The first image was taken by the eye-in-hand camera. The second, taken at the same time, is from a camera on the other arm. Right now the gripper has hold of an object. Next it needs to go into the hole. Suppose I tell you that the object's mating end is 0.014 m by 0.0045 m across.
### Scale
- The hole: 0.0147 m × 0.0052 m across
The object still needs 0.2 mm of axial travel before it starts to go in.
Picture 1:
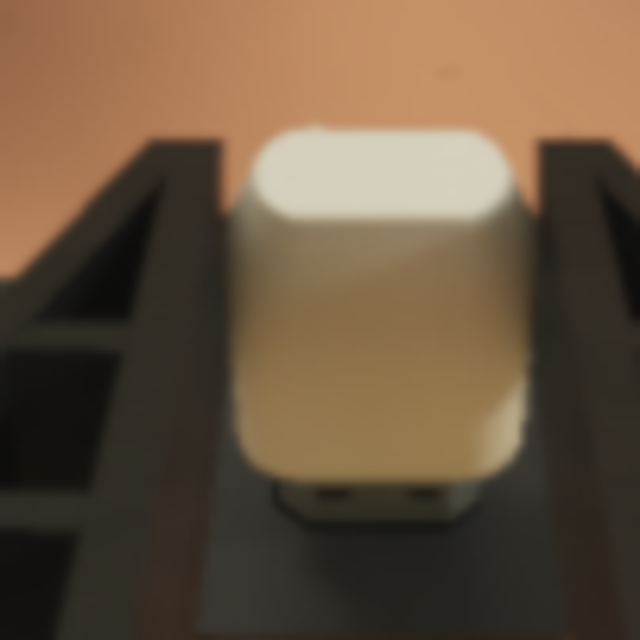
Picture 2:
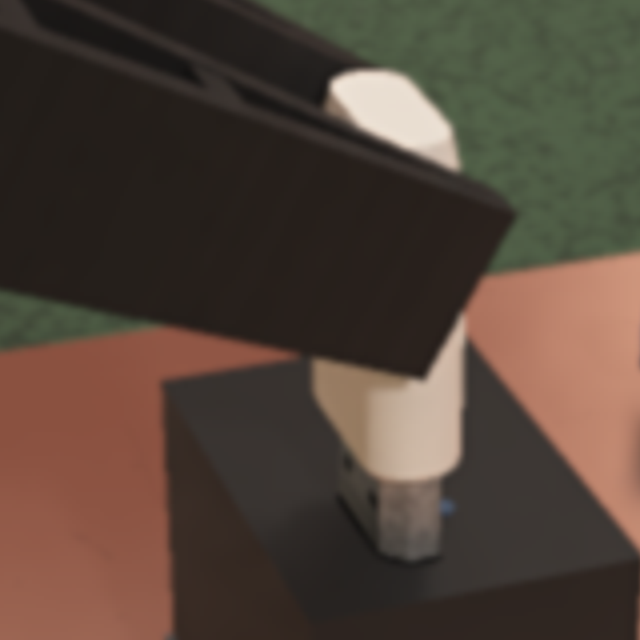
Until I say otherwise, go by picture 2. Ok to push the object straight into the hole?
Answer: Yes. It's lined up and straight, so guide it straight in.
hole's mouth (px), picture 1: (378, 497)
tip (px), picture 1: (379, 495)
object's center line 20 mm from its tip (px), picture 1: (380, 341)
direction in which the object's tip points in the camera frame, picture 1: [0.00, 0.70, 0.71]
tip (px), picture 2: (384, 519)
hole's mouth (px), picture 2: (383, 520)
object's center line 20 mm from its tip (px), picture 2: (387, 311)
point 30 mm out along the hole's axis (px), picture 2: (386, 199)
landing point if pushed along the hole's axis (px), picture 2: (384, 521)
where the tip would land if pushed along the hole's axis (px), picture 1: (379, 496)

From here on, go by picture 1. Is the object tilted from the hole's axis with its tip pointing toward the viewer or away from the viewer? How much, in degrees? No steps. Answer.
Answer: 0°

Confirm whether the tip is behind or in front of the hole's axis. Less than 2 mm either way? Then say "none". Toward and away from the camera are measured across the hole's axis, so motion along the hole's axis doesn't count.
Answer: none
